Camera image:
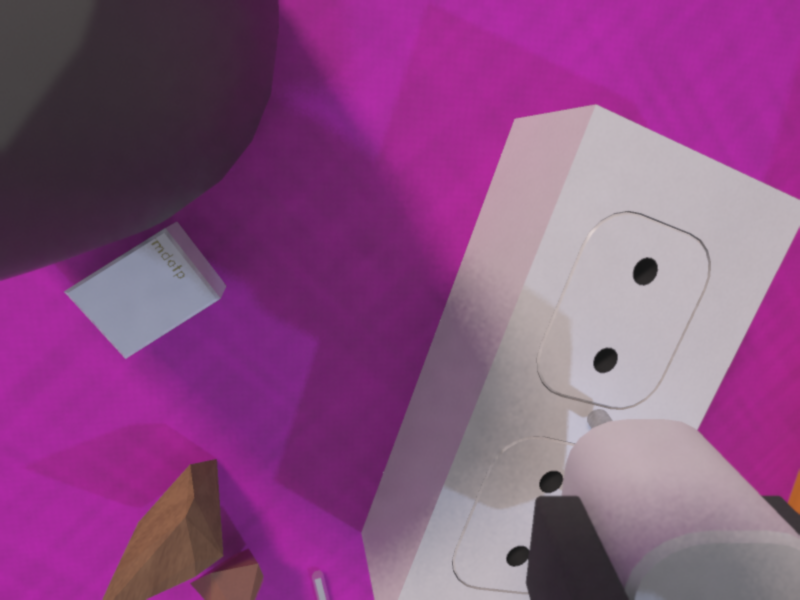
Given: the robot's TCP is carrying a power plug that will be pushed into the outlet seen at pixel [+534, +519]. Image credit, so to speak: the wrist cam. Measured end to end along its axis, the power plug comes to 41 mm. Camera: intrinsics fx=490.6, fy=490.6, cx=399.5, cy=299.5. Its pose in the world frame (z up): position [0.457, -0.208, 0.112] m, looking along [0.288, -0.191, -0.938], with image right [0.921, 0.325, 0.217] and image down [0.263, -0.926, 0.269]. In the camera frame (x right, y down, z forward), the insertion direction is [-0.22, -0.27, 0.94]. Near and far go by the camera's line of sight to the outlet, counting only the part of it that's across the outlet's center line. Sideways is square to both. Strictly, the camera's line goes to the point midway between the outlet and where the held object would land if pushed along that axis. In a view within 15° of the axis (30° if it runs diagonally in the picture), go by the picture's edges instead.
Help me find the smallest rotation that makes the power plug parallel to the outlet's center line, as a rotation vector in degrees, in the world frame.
[-8, 11, 0]

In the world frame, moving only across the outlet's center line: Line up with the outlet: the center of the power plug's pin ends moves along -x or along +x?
-x

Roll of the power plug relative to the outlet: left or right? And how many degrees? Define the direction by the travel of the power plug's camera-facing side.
20° left

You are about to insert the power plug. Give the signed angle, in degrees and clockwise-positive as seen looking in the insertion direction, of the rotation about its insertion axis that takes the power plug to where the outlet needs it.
+20°

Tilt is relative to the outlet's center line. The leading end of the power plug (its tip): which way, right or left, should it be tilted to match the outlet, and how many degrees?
Left, 12°

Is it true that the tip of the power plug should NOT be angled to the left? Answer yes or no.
no

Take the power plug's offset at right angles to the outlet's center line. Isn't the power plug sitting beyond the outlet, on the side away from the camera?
No

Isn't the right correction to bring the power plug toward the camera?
No

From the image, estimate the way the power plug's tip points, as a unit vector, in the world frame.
[0.18, 0.13, -0.97]

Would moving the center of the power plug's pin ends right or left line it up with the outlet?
Left

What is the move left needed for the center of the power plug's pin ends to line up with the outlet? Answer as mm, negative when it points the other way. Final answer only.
+18

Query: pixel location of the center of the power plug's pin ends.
(590, 456)

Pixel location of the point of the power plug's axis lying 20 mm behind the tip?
(633, 530)

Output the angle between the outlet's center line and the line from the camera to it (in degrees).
48

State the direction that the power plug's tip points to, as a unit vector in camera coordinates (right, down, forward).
[0.00, -0.34, 0.94]

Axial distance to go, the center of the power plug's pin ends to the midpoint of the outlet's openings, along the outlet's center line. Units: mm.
1 mm

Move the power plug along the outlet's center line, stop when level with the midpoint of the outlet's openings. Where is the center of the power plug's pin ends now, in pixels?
(587, 453)

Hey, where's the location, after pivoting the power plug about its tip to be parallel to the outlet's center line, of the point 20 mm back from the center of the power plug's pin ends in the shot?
(658, 522)
